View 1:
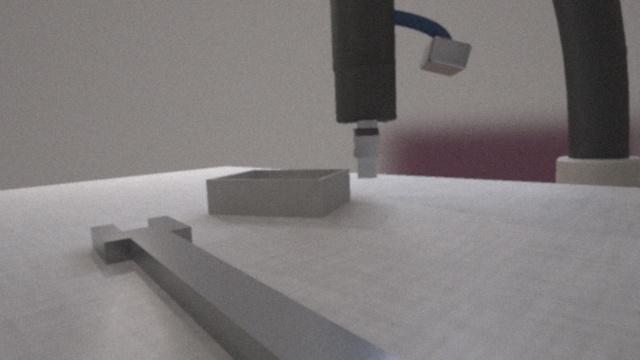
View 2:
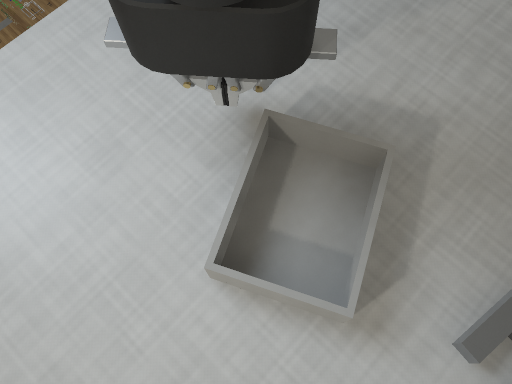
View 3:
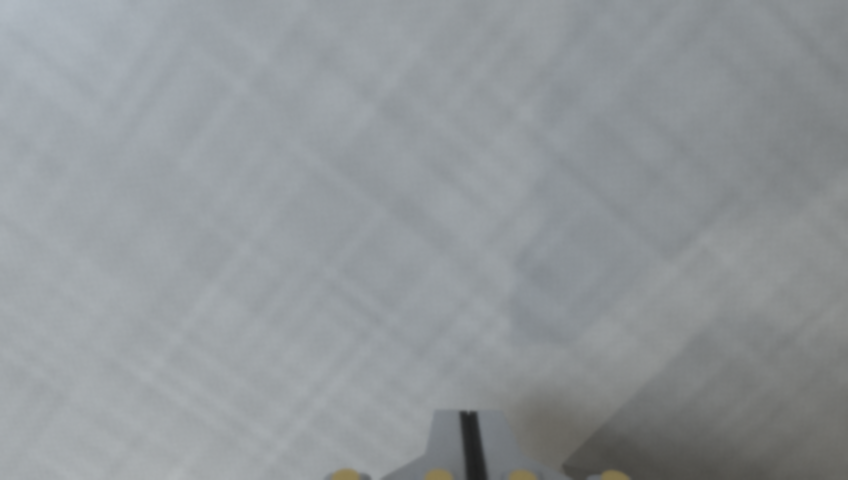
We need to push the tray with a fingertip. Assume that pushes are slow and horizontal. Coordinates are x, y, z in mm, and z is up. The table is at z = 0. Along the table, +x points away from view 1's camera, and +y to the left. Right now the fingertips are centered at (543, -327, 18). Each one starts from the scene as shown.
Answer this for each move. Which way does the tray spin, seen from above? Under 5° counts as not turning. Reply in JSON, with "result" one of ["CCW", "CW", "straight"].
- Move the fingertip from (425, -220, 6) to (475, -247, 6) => {"result": "CCW"}
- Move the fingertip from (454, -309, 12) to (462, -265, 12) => {"result": "CW"}
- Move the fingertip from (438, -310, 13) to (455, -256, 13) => {"result": "CW"}
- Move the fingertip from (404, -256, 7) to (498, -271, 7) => {"result": "CCW"}
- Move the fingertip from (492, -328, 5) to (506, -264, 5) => {"result": "CCW"}
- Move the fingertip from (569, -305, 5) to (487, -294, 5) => {"result": "CW"}
